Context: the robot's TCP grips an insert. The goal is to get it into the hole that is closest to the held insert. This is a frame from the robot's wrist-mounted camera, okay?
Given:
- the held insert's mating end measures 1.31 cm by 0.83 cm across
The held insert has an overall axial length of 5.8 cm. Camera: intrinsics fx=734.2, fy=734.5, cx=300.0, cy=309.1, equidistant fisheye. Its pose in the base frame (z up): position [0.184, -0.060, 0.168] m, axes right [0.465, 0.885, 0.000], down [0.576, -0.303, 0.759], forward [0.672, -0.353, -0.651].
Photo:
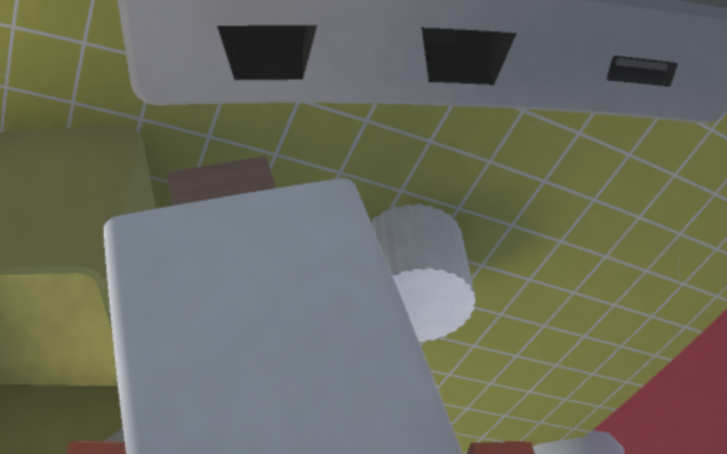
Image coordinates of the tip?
(218, 185)

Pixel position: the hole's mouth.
(267, 53)

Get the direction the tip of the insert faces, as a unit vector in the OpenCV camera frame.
[-0.23, -0.78, 0.59]

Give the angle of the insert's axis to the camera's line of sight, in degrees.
43

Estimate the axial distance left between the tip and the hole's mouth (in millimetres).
24

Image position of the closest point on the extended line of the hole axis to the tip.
(261, 143)

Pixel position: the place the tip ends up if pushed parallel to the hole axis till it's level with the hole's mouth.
(231, 91)

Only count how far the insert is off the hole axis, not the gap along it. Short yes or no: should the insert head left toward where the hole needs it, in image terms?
No

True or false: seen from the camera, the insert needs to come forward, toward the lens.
True

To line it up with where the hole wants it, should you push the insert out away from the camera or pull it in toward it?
Pull in

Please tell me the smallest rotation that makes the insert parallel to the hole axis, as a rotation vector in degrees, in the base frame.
[10, -9, 0]

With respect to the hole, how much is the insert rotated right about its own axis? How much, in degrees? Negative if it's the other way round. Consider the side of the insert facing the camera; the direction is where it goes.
0

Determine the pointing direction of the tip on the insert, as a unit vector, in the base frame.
[-0.16, -0.18, -0.97]

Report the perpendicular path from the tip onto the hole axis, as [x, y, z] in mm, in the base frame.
[-3.3, 8.6, 0.0]

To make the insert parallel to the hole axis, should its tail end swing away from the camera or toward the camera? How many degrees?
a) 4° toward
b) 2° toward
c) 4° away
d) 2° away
b

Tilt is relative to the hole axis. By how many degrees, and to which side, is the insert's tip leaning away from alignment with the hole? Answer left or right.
14 degrees, left
